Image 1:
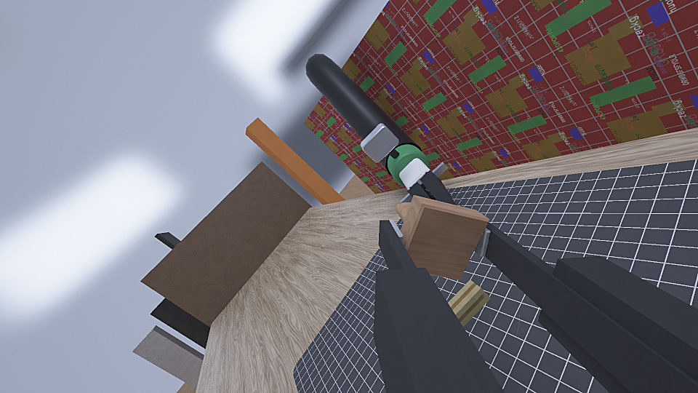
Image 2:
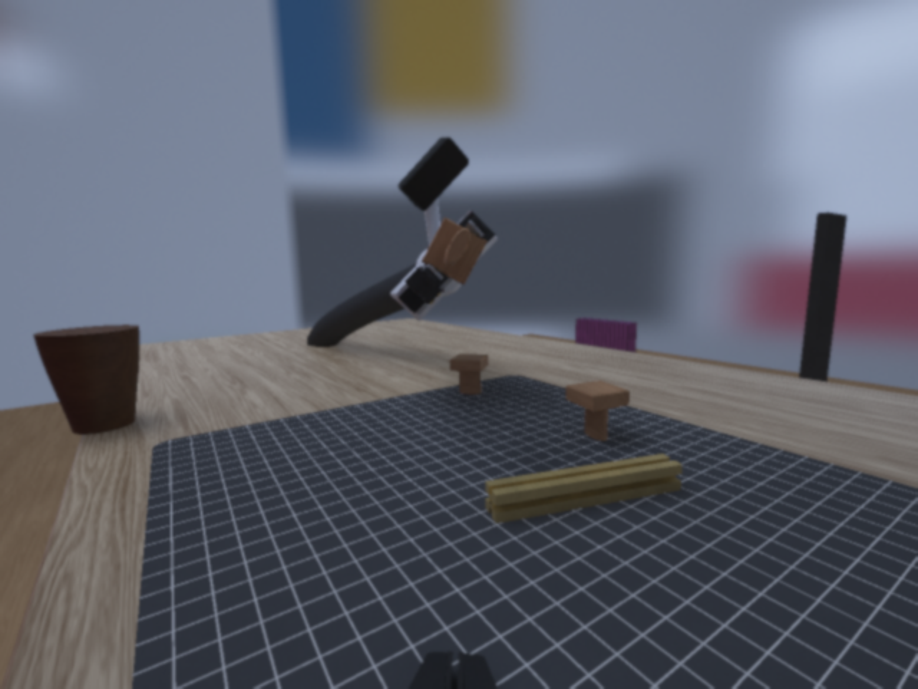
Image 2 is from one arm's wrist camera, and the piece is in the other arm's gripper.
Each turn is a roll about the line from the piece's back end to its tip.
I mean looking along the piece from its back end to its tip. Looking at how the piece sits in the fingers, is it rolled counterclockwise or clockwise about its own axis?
clockwise
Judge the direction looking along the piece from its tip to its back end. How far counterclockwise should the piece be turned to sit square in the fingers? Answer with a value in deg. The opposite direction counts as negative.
-16
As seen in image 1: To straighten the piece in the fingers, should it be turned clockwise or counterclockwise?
counterclockwise
